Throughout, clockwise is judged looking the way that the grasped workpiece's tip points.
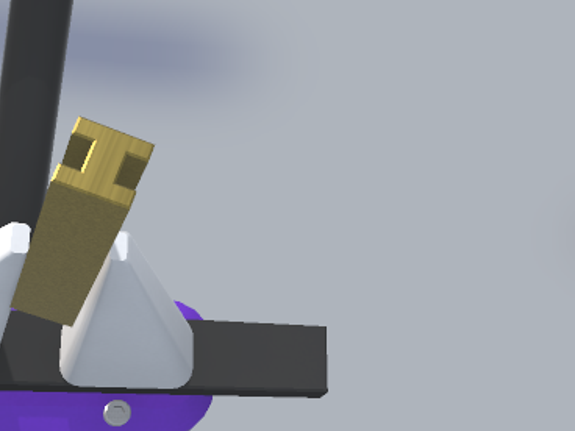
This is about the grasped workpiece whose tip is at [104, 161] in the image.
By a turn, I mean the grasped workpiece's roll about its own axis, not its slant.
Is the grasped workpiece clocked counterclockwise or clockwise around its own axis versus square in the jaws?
counterclockwise

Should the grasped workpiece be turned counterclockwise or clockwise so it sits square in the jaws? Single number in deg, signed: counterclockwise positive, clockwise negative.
-16
